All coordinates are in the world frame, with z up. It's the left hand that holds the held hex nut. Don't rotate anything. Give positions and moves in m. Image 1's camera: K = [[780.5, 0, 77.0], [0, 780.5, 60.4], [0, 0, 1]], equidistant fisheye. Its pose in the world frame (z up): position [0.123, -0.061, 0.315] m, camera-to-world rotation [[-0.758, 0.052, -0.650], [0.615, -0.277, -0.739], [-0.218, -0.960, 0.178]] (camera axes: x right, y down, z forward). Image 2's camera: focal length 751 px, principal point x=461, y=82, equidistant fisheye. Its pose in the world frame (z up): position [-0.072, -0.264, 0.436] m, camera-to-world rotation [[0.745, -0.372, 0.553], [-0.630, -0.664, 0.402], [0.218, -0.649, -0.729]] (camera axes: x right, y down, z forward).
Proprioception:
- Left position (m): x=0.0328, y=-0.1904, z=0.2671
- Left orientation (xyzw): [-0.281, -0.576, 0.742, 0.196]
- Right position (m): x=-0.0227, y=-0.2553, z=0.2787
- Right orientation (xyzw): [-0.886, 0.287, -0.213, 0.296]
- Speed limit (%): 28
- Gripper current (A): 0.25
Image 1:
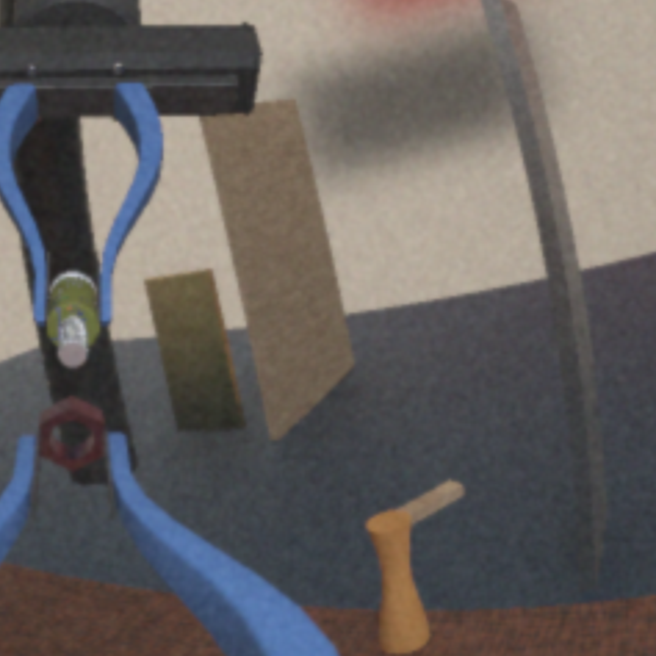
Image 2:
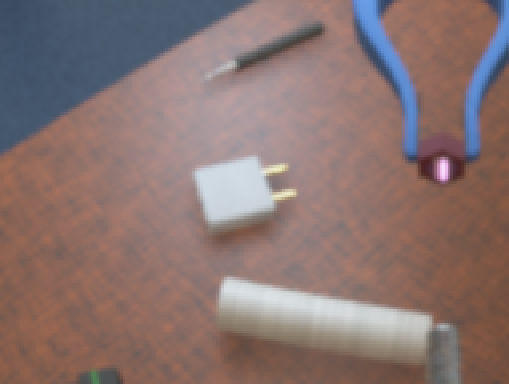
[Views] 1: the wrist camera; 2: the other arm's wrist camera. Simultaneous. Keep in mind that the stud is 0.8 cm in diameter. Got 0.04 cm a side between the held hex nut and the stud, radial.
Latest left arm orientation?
[-0.281, -0.576, 0.742, 0.196]

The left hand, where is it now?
x=0.0328, y=-0.1904, z=0.2671
